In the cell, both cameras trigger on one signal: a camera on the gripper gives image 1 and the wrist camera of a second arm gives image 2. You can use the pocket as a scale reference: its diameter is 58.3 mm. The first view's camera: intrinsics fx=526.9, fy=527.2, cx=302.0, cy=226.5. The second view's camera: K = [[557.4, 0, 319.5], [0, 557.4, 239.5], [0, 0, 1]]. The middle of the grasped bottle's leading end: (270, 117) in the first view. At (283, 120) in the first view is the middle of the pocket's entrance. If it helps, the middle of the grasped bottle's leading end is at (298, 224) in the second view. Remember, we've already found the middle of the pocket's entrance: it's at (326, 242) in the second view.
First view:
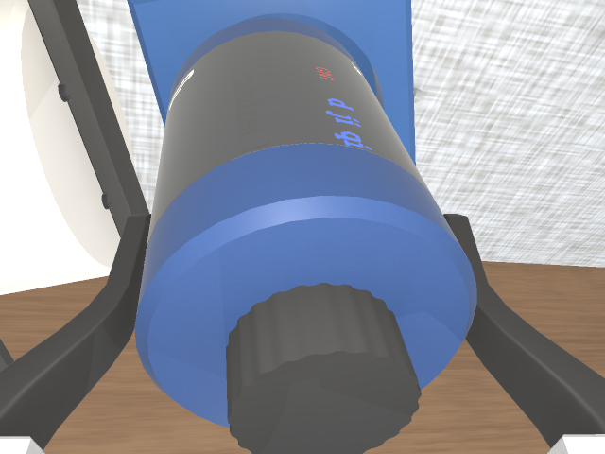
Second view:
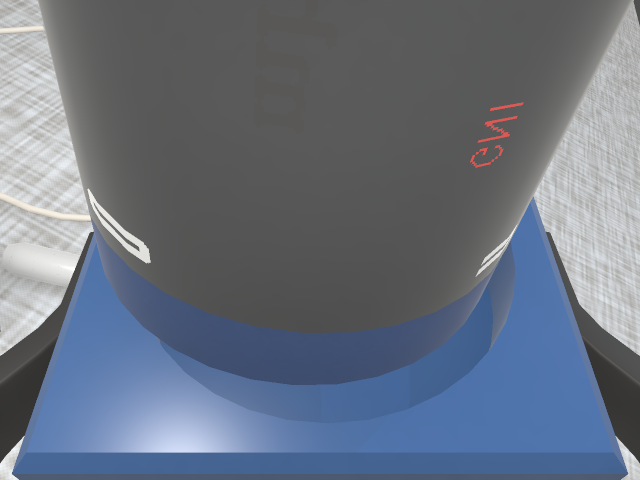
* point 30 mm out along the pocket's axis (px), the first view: (283, 165)
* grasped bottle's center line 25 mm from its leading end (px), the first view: (279, 165)
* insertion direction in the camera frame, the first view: [-0.03, -0.53, 0.85]
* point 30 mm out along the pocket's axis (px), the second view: (328, 78)
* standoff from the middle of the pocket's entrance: 7 mm
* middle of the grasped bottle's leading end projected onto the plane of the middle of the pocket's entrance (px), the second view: (299, 256)
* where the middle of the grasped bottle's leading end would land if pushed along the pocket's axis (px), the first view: (270, 108)
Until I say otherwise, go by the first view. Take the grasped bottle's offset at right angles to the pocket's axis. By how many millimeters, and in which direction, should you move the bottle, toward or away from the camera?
4 mm away from the camera
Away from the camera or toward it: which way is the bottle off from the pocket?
toward
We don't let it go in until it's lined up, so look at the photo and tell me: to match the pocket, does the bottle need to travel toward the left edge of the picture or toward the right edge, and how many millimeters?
Toward the right edge, 4 mm
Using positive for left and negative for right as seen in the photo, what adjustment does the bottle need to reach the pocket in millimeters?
-4 mm
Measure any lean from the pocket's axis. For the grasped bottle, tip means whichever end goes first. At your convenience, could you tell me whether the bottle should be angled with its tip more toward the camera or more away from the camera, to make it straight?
Away
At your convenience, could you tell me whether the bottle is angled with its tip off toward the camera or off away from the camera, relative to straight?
Toward
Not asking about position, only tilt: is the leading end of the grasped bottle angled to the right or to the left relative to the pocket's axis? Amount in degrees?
6 degrees left
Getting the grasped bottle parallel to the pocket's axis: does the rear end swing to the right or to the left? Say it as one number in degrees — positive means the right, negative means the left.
-6
